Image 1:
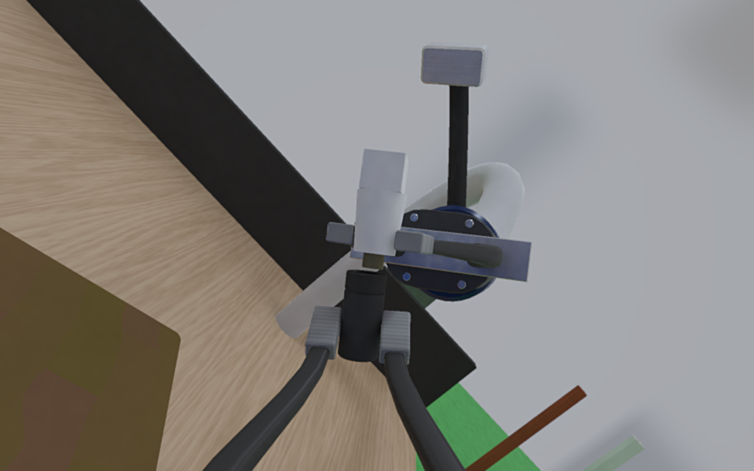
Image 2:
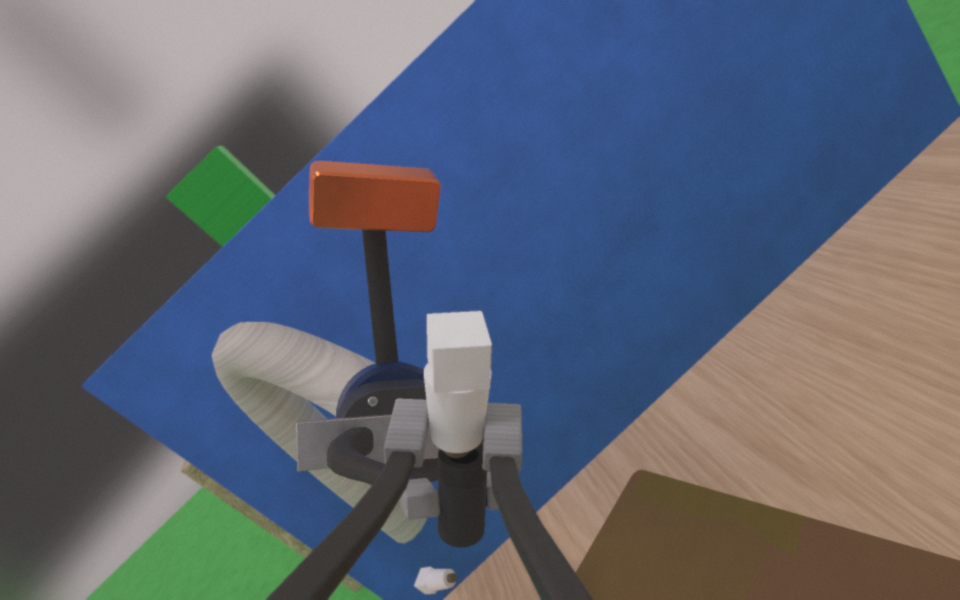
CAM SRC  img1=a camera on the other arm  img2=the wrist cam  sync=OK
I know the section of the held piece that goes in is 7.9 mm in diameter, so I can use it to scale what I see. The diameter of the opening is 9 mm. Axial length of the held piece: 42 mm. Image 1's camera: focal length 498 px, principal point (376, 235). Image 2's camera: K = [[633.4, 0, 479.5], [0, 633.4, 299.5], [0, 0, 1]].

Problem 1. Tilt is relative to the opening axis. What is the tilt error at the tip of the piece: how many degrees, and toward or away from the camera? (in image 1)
3° toward the camera

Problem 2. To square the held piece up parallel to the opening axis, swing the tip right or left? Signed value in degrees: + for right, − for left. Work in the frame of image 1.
1

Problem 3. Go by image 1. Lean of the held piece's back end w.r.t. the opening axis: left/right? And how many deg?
1° right

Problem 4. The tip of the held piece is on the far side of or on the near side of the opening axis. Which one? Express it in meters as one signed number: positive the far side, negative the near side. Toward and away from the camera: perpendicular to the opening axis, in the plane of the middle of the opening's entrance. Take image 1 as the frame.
-0.0002
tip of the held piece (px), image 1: (372, 268)
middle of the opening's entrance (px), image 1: (366, 272)
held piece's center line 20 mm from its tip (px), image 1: (379, 214)
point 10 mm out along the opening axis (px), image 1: (369, 245)
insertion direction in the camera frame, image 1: [-0.11, 0.99, 0.03]
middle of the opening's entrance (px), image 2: (463, 453)
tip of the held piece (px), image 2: (456, 448)
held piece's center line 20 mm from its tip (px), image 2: (457, 395)
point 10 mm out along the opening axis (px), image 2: (463, 425)
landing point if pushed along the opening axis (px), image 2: (456, 453)
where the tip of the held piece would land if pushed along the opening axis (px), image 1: (371, 272)

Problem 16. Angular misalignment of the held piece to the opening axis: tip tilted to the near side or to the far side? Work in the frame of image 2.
far side
